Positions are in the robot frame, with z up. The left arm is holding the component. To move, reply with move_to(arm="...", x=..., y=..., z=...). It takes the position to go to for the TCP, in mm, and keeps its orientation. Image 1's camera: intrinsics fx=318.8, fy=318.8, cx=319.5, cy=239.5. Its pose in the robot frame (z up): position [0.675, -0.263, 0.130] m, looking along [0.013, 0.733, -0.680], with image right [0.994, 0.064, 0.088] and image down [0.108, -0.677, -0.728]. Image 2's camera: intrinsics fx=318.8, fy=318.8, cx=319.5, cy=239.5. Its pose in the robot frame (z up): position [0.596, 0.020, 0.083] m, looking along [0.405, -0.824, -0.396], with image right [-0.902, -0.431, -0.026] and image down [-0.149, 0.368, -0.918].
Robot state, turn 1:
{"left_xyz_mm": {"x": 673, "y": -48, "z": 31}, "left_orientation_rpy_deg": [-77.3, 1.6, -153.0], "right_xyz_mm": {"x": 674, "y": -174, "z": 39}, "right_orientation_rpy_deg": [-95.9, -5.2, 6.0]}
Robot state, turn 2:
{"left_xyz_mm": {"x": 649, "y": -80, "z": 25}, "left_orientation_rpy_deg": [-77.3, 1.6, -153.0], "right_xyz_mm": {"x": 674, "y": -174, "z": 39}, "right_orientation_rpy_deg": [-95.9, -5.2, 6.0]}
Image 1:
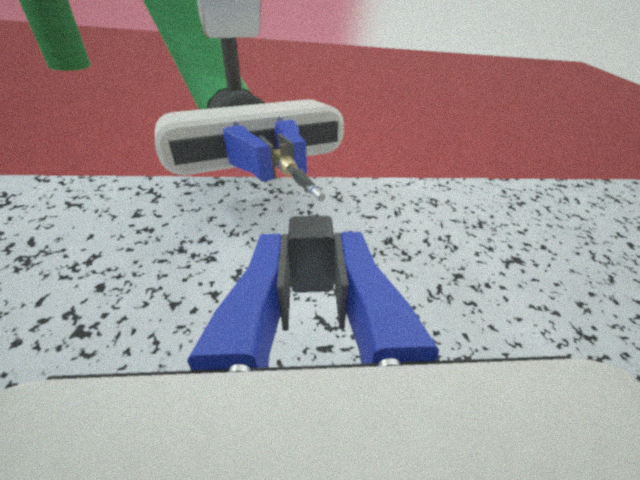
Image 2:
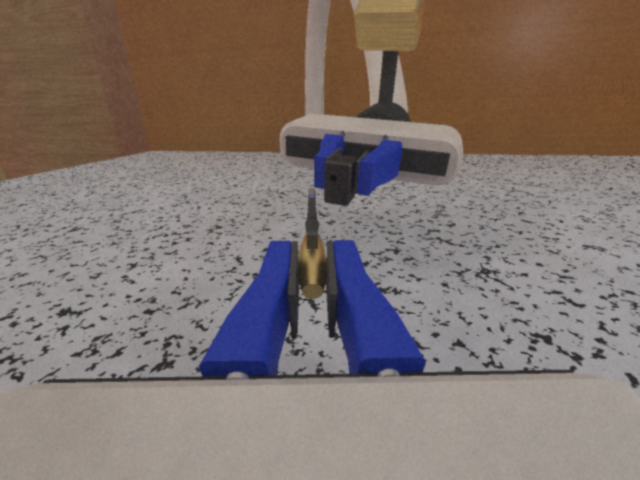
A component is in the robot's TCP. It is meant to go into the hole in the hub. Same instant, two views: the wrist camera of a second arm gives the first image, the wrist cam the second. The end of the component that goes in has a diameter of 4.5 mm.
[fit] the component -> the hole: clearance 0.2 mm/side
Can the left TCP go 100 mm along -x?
move_to(arm="left", x=549, y=-80, z=25)
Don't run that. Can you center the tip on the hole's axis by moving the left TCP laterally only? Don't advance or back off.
move_to(arm="left", x=646, y=-80, z=23)
